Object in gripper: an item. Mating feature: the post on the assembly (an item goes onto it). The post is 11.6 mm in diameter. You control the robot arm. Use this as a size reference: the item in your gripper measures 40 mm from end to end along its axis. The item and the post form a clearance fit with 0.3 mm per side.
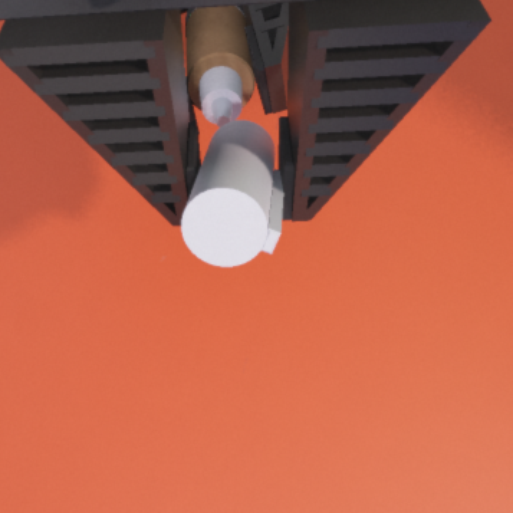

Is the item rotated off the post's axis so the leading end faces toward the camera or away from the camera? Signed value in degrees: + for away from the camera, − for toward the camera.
+16.8
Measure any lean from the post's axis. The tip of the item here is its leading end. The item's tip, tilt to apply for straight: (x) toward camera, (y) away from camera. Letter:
x
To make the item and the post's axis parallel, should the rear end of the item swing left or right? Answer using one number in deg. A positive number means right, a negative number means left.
+6.9
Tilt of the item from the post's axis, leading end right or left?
right
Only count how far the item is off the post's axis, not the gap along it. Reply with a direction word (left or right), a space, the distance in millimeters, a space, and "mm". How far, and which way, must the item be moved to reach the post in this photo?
left 3.9 mm
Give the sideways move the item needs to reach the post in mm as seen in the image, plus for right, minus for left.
-3.9 mm
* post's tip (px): [222, 122]
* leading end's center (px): [241, 153]
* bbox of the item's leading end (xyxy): [208, 119, 275, 185]
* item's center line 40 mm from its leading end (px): [224, 227]
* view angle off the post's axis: 33.2°
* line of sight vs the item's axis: 20.0°
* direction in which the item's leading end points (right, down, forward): [0.13, -0.55, 0.82]
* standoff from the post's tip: 13.3 mm
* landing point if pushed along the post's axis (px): [238, 121]
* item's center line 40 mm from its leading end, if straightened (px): [253, 275]
